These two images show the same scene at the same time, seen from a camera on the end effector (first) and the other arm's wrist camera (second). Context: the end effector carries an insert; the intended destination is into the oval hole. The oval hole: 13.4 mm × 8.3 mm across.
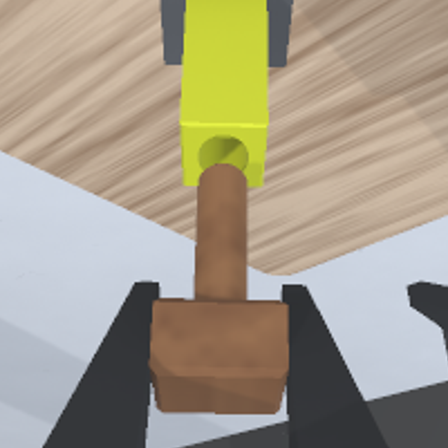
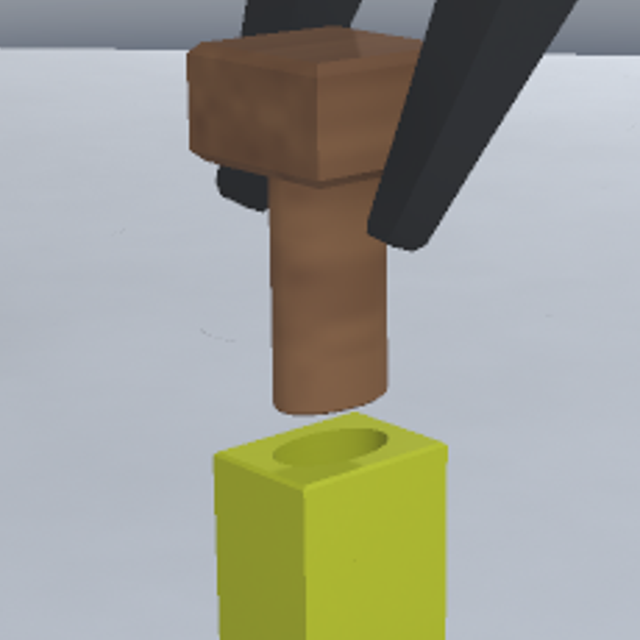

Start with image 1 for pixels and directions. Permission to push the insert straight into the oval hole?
Yes. It's lined up and straight, so push it straight in.
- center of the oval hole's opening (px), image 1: (223, 157)
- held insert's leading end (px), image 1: (222, 183)
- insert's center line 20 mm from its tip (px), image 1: (220, 300)
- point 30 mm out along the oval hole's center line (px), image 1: (219, 332)
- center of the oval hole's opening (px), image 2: (331, 446)
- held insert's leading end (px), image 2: (331, 399)
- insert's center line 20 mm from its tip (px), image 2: (328, 198)
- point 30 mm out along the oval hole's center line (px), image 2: (327, 144)
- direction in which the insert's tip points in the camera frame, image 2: [-0.01, 0.94, 0.35]
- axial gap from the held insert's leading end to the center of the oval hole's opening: 5 mm
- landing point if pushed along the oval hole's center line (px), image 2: (331, 446)
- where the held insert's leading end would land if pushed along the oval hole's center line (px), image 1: (223, 157)
